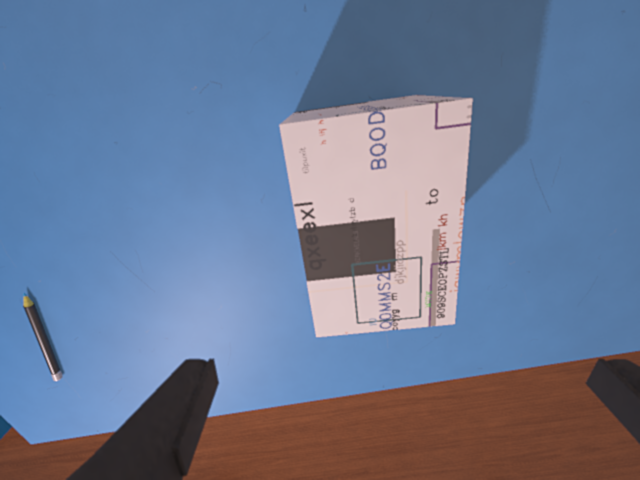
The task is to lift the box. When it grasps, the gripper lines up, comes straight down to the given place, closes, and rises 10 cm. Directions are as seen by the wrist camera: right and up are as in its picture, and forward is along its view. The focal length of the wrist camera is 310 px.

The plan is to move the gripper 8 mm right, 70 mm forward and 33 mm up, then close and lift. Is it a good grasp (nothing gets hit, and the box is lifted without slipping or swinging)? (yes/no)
no
